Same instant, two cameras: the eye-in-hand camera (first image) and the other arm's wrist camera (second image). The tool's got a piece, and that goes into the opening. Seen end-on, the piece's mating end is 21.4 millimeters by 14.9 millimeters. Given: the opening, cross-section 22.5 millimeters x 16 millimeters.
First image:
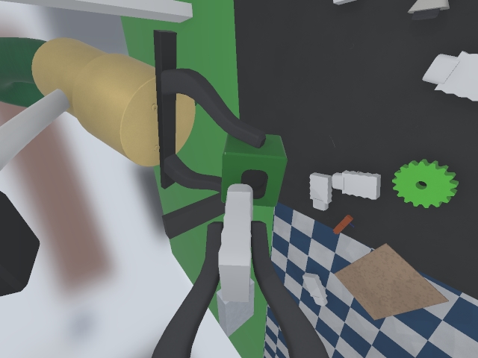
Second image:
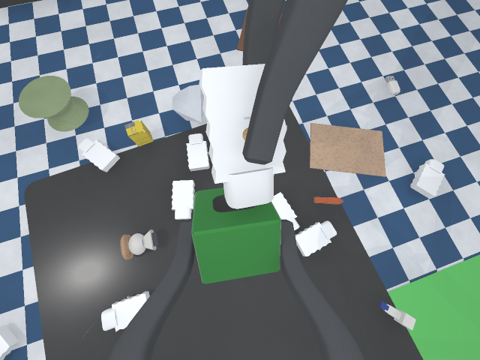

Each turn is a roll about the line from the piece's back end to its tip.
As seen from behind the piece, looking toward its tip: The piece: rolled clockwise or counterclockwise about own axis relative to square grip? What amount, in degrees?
0°
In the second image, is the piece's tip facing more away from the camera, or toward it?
away
